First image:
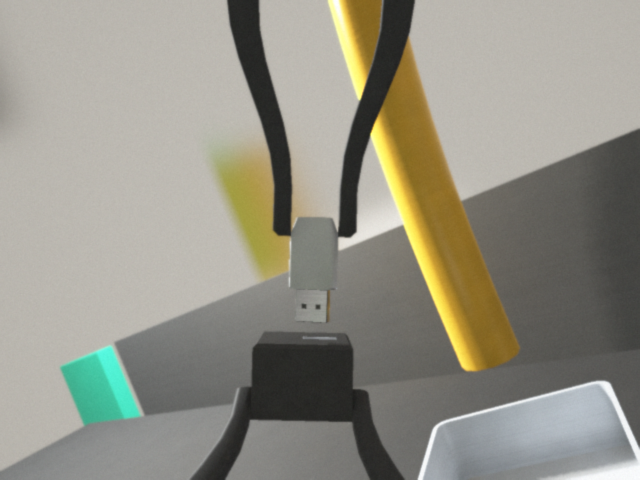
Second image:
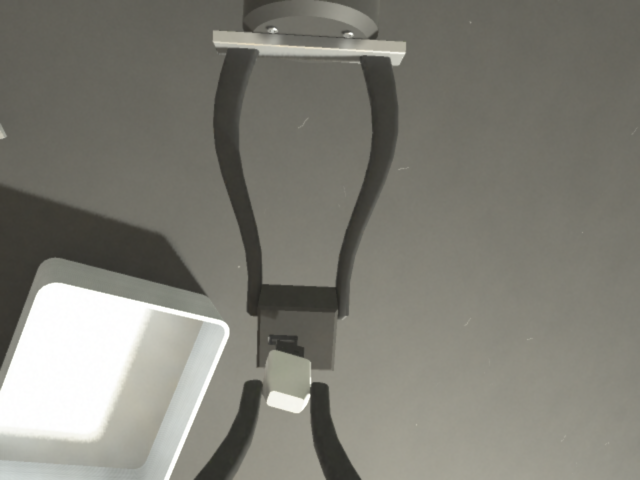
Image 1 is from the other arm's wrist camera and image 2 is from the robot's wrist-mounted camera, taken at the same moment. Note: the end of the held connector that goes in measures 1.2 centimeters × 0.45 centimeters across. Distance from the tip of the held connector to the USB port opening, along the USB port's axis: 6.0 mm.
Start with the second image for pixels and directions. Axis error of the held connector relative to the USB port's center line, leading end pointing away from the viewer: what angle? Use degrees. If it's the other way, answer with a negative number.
-1

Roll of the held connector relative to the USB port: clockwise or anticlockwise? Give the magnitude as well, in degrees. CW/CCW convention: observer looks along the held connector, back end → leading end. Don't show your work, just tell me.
16 degrees clockwise

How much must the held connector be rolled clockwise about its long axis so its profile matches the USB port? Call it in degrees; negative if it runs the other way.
-16

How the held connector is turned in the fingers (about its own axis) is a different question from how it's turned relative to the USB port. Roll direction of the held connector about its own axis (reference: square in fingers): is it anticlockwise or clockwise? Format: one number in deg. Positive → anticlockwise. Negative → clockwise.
-16

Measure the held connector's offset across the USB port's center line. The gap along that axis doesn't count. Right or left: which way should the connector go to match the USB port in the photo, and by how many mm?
Left, 2.9 mm

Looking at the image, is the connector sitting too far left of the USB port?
No

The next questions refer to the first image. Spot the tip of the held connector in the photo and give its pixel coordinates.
(312, 321)

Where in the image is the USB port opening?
(319, 338)

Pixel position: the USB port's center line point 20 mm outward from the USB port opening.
(321, 283)

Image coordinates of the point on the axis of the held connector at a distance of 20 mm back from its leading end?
(313, 267)

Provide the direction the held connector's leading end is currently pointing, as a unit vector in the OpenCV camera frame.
[-0.03, 1.00, -0.04]

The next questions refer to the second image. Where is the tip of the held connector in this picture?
(289, 347)

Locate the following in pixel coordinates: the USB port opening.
(283, 340)

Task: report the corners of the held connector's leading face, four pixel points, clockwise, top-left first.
(277, 339), (304, 347), (301, 356), (274, 348)

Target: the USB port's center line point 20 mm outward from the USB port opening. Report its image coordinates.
(280, 364)

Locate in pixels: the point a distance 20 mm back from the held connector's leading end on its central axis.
(287, 373)

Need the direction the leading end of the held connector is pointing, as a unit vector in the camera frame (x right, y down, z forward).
[-0.02, -0.31, 0.95]

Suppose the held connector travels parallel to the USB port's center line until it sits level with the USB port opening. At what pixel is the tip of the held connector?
(289, 340)

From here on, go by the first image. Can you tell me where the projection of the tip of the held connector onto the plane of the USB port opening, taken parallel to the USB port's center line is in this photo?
(311, 337)
